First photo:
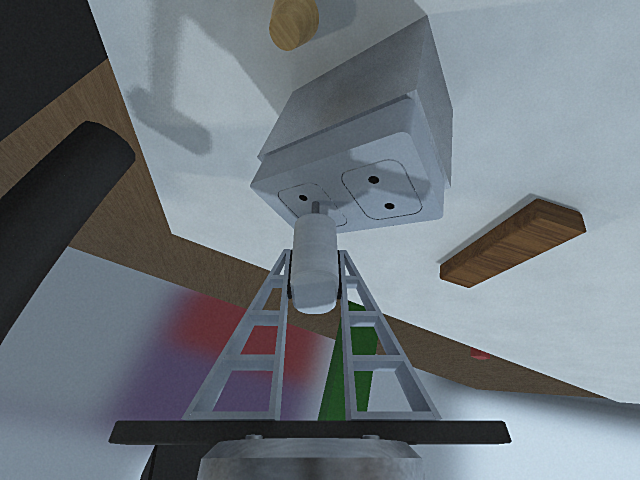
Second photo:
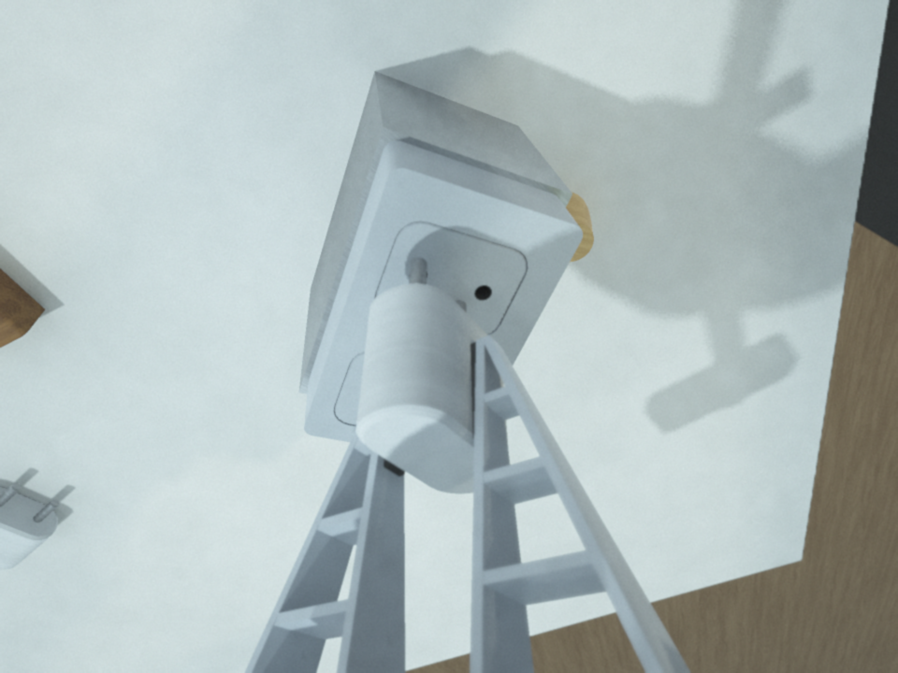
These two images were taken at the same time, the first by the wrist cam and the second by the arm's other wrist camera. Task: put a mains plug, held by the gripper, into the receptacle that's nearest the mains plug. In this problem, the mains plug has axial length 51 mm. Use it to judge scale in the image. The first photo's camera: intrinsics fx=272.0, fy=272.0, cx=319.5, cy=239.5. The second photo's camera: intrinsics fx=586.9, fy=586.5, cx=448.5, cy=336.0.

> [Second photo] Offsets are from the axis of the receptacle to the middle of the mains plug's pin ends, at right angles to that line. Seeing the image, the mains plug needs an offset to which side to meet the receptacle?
The right
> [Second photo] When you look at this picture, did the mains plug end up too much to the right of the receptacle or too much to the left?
left
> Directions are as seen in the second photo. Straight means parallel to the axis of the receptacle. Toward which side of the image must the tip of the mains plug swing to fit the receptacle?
Left
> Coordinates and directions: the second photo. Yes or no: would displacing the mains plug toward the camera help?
No
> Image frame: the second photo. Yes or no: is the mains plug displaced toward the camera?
Yes
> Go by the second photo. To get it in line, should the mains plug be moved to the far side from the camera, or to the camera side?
To the far side from the camera, 2 mm.
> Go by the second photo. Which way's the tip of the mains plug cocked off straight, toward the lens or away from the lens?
Toward
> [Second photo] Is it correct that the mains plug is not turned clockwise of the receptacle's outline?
No
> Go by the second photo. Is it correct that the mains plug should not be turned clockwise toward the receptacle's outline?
Yes
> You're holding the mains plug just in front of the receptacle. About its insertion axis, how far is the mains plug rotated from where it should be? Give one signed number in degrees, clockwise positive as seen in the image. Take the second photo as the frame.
+34°
